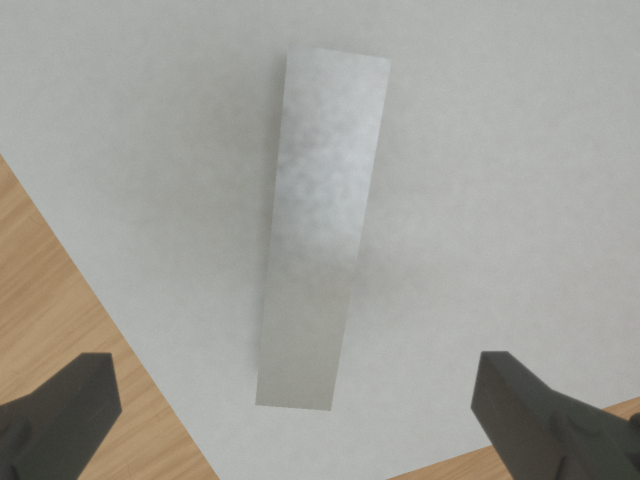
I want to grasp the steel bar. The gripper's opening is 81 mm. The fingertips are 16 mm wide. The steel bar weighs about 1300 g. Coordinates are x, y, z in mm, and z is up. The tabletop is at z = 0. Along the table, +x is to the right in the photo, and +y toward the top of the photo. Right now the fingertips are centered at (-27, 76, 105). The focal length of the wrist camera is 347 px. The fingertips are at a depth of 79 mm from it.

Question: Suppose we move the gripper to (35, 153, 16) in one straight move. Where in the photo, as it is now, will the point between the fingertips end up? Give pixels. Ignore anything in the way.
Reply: (453, 71)

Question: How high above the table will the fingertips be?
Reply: 16 mm

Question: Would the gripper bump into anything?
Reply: Yes

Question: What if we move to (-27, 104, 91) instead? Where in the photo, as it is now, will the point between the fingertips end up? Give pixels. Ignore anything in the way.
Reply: (299, 244)

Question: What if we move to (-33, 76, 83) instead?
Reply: (280, 329)

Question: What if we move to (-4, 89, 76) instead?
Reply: (378, 274)
